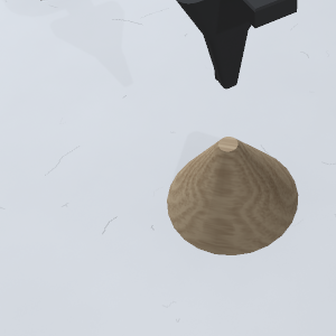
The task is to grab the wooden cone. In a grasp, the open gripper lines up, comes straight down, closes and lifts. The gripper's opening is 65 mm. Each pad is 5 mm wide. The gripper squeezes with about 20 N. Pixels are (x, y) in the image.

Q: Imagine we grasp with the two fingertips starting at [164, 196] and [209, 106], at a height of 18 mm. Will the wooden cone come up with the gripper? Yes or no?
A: No
